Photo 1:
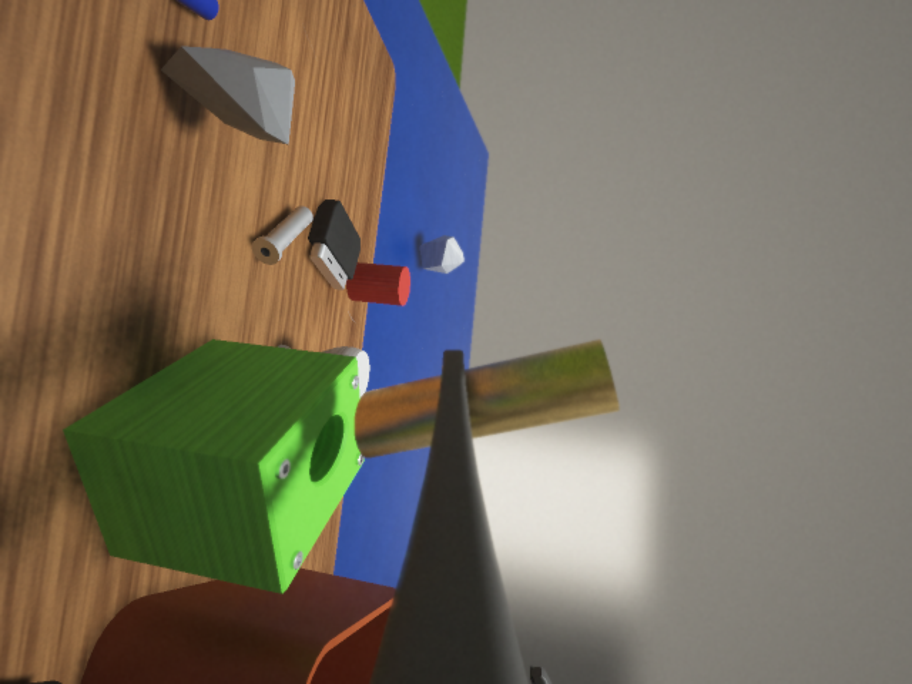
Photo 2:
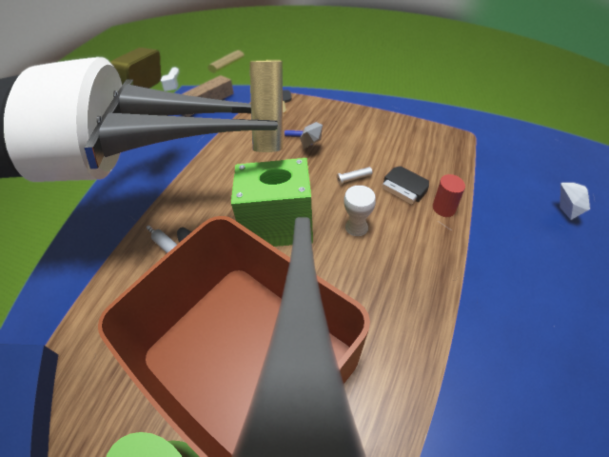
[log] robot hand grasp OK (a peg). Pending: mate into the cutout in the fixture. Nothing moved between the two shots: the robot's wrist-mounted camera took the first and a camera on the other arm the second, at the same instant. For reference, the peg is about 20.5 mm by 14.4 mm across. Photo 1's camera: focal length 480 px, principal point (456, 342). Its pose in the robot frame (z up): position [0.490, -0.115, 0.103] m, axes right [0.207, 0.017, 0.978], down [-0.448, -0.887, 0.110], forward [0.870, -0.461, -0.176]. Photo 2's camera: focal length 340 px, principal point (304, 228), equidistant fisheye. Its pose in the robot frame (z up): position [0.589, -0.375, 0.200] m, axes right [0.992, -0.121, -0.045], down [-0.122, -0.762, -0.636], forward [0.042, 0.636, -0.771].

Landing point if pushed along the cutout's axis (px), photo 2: (270, 164)
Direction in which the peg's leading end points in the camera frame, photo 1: [-0.95, 0.23, 0.23]
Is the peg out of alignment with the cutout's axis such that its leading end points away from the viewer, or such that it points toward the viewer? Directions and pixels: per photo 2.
Toward
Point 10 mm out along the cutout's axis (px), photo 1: (365, 453)
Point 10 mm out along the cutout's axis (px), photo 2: (273, 164)
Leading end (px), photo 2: (267, 149)
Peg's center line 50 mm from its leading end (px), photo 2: (266, 74)
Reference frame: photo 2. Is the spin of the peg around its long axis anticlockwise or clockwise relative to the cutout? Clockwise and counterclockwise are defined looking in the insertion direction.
Anticlockwise
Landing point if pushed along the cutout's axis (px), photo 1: (320, 415)
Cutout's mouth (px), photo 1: (330, 447)
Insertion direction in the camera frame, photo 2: [0.05, 0.64, 0.77]
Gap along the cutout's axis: 13 mm
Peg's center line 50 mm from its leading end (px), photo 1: (569, 382)
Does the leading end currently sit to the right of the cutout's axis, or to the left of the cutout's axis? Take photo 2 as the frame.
Left
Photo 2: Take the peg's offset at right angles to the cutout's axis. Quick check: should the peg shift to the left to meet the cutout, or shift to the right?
It should shift to the right.
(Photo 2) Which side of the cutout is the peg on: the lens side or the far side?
the far side
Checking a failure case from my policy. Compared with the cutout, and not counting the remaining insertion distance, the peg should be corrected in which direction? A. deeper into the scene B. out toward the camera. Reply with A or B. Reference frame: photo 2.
B
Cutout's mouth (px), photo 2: (275, 175)
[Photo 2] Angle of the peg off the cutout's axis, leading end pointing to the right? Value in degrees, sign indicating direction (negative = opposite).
-6
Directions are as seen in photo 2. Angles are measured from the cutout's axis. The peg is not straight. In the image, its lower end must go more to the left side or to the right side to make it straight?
right
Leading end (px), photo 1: (370, 423)
